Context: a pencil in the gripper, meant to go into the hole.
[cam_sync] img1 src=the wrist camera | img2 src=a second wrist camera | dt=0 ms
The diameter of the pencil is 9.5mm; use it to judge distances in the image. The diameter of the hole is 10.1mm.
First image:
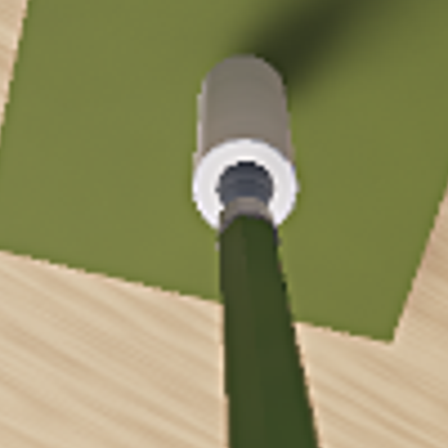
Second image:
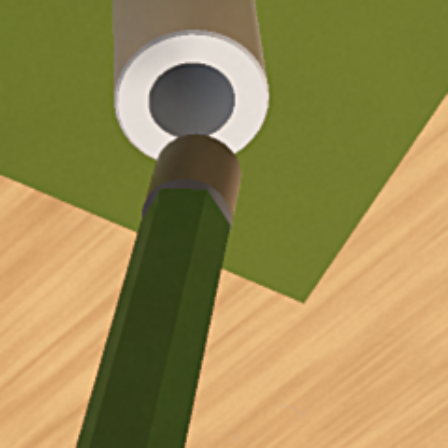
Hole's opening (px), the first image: (245, 188)
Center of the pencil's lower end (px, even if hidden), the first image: (245, 224)
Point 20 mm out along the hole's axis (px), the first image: (246, 235)
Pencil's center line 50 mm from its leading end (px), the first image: (258, 320)
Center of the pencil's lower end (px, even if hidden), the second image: (198, 168)
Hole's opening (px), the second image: (191, 101)
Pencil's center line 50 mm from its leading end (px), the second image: (134, 430)
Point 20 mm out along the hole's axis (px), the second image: (199, 191)
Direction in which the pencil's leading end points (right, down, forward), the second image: [0.16, -0.52, 0.84]
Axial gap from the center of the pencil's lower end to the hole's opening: 15 mm
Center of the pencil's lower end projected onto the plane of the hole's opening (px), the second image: (193, 102)
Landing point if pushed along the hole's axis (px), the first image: (245, 189)
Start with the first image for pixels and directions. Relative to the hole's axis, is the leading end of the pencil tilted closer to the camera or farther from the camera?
Farther
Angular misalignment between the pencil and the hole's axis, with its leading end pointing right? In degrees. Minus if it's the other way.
-1
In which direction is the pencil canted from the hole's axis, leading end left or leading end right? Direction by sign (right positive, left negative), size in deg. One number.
-1
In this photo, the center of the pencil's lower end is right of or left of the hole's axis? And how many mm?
0 mm
